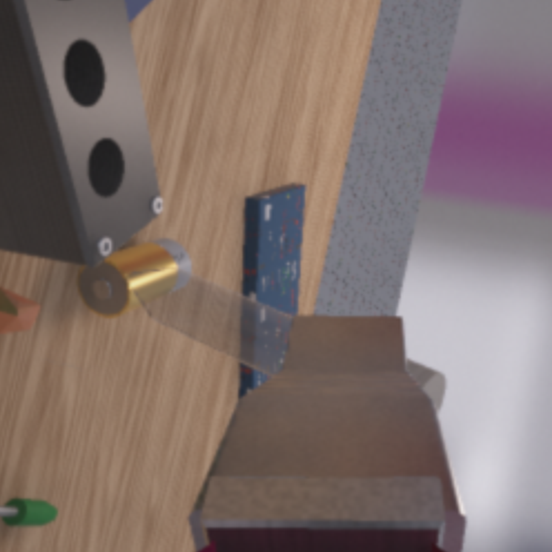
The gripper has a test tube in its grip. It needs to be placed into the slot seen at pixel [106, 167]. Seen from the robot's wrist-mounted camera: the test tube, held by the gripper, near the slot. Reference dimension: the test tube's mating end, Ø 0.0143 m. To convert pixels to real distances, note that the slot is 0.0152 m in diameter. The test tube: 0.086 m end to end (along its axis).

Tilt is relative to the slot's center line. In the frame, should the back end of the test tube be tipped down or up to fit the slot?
up
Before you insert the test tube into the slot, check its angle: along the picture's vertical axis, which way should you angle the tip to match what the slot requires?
Down
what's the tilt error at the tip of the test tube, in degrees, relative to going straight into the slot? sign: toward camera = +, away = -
-14°
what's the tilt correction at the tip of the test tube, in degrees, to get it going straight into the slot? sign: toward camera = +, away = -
+14°
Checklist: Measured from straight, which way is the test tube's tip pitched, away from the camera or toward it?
The tip is pitched 14° away from the camera.
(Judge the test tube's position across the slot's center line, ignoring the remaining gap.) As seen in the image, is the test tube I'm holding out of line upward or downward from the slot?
downward
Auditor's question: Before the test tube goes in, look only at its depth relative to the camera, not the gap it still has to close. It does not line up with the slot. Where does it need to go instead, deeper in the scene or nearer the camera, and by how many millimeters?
Deeper in the scene, 4 mm
